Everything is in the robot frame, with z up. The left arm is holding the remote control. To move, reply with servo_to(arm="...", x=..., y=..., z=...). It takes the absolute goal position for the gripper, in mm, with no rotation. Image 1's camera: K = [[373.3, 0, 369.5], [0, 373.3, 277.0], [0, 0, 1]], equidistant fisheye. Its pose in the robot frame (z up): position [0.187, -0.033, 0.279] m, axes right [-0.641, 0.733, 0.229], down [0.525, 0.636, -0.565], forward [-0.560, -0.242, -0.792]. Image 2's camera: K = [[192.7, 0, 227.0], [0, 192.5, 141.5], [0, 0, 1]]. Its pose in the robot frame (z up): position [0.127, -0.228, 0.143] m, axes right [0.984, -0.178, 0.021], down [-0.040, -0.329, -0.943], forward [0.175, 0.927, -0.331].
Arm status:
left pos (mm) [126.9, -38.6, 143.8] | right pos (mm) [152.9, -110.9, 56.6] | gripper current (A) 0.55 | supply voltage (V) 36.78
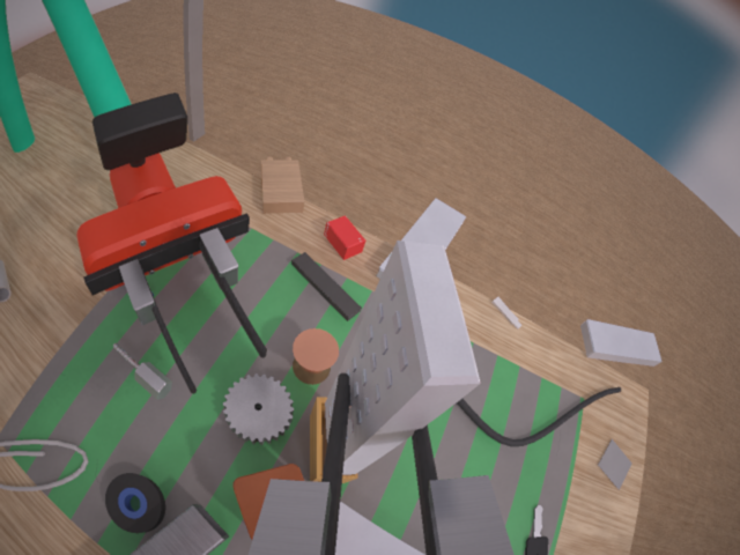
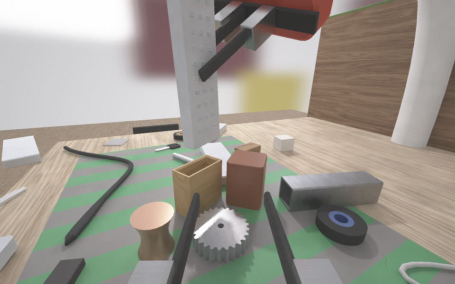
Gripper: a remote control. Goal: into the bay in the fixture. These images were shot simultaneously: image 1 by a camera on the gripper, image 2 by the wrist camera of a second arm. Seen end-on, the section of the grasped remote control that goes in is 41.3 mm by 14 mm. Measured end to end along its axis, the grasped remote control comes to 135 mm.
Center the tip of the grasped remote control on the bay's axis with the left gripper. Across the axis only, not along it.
servo_to(arm="left", x=121.5, y=-40.6, z=143.8)
